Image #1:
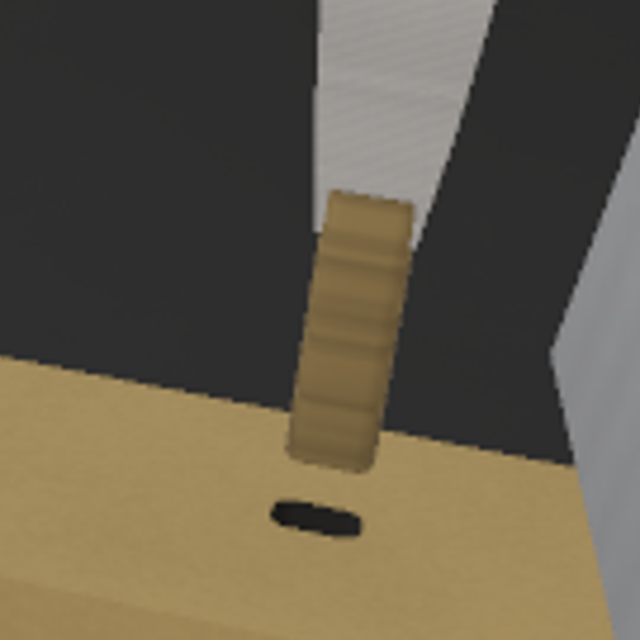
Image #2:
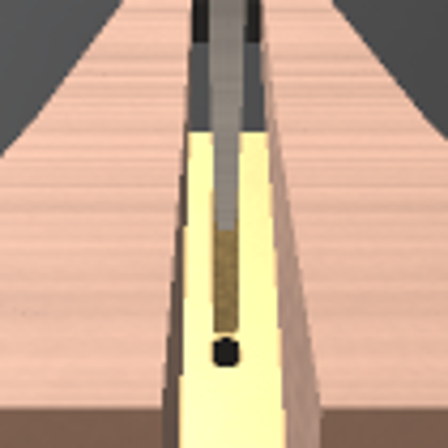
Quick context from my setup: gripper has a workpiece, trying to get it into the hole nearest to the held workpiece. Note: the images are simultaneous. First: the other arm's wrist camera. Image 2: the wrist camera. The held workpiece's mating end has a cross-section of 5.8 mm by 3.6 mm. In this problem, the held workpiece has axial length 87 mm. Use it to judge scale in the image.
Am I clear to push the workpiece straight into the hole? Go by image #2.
Yes. It's lined up and straight, so push it straight in.
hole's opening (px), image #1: [316, 518]
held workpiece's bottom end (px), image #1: [329, 456]
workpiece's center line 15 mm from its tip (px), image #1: [365, 245]
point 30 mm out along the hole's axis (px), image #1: [390, 91]
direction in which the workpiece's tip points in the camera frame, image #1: [-0.06, 0.89, 0.45]
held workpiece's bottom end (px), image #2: [225, 322]
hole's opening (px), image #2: [225, 352]
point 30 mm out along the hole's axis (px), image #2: [225, 151]
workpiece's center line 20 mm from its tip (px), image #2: [225, 187]
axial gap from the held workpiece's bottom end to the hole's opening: 4.8 mm
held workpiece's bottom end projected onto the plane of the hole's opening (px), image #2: [225, 353]
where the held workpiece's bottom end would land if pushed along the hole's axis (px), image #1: [318, 519]
